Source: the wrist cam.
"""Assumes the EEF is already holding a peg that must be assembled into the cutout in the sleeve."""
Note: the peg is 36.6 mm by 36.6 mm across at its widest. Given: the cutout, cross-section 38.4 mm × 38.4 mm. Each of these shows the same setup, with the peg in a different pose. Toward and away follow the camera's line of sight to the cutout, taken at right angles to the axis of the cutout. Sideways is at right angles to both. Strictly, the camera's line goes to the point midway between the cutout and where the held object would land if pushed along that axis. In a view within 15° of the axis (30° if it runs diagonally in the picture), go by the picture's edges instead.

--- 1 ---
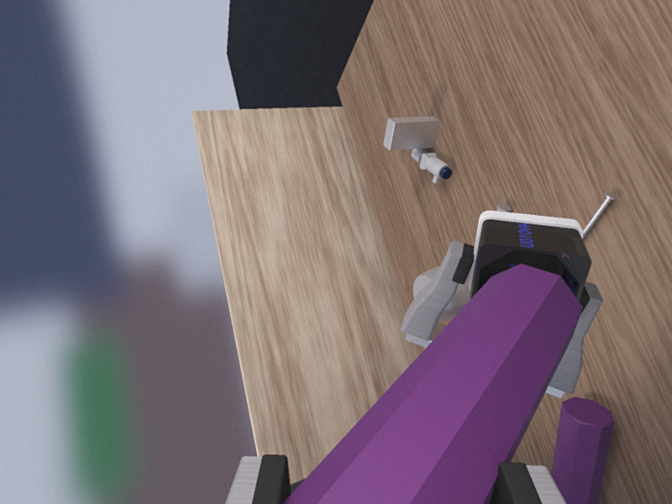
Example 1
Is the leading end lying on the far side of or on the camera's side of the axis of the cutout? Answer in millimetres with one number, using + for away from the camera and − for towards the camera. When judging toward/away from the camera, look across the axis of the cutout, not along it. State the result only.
2.3
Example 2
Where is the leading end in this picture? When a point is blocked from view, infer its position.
(531, 304)

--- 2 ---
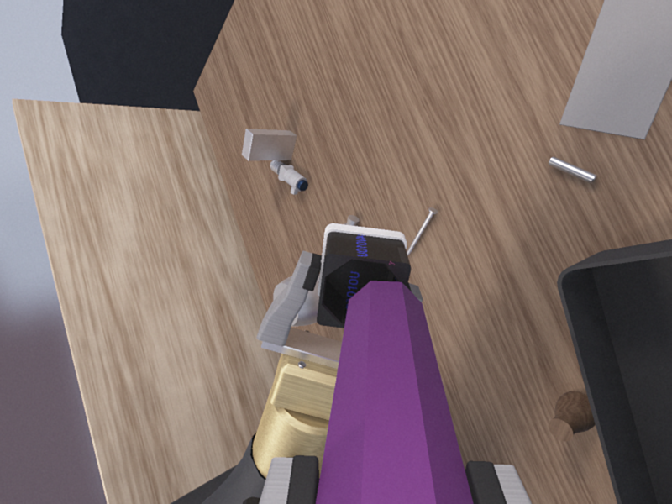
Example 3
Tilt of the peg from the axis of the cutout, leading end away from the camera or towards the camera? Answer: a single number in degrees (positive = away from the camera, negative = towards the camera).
9
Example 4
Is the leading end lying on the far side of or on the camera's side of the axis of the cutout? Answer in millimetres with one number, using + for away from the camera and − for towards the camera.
10.0
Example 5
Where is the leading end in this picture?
(384, 313)

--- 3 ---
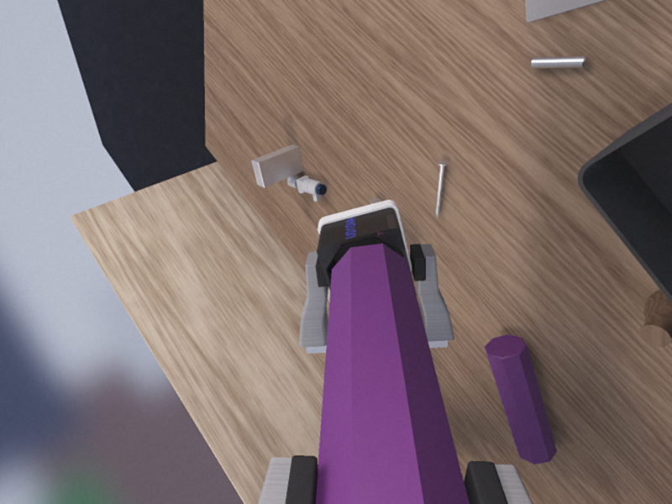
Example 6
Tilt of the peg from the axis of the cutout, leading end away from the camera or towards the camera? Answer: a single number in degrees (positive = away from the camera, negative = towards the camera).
-2
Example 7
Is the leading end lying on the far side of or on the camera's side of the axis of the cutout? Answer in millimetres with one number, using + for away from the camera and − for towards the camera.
-2.8
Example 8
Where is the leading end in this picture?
(370, 276)

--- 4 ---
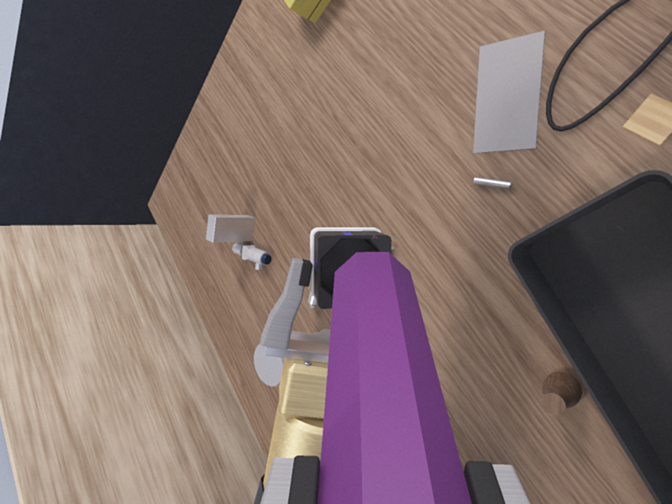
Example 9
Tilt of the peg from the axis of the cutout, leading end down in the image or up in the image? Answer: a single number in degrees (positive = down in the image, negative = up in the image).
-19
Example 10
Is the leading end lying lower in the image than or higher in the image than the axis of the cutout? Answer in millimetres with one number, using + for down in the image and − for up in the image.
-0.8
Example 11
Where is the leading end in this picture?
(372, 283)

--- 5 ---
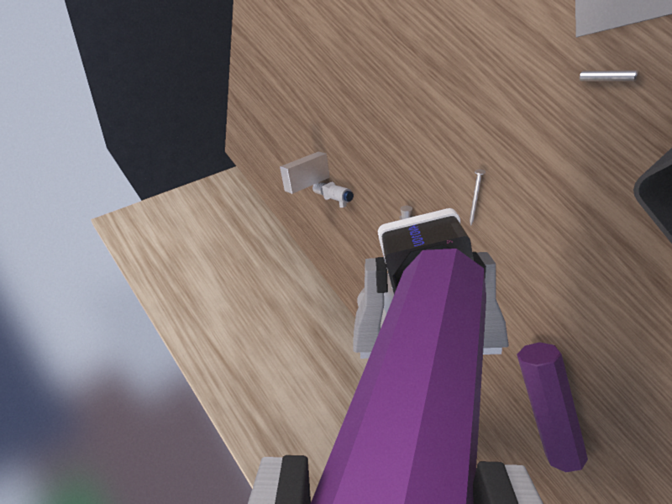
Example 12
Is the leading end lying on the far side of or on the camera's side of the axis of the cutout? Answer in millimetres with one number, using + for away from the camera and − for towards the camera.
-7.5
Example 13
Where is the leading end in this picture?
(444, 282)

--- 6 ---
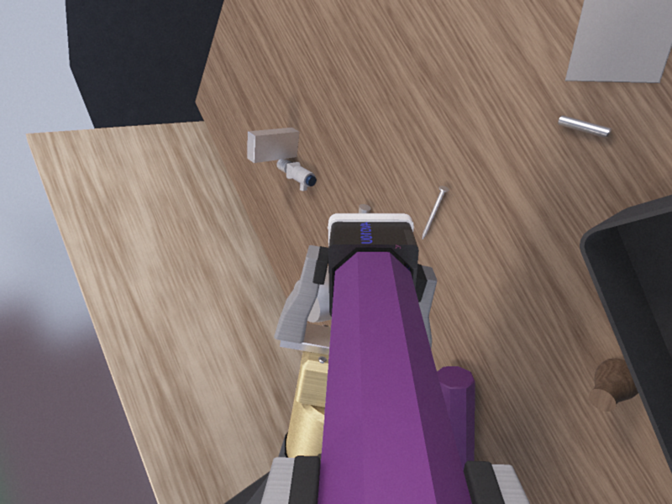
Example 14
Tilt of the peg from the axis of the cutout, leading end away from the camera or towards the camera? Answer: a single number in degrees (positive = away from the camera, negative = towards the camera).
0
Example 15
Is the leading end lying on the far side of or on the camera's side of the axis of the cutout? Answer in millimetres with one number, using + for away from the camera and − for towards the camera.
0.0
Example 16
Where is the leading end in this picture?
(372, 283)

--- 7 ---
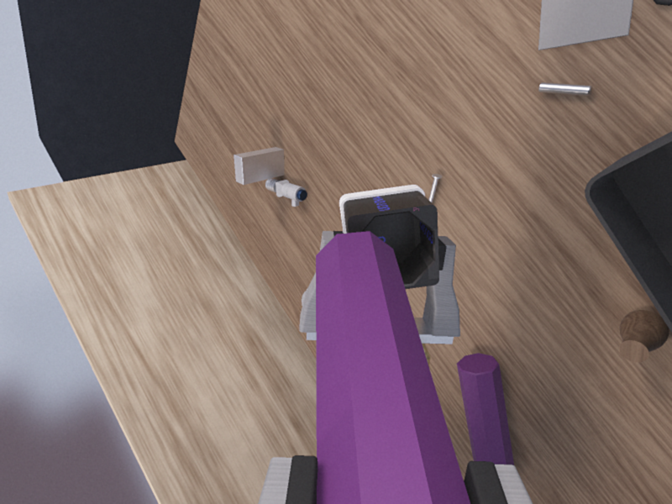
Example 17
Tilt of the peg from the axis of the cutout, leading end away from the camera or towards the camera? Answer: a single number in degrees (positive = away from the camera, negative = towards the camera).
-10
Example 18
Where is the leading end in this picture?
(354, 263)

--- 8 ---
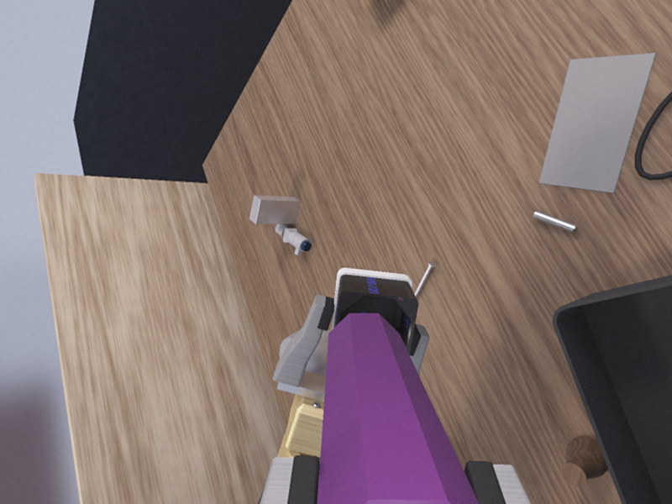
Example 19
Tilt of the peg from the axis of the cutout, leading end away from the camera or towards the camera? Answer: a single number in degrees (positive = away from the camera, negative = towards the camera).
8
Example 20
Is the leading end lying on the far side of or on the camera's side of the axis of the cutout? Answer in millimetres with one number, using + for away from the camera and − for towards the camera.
1.2
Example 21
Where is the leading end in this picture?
(363, 346)
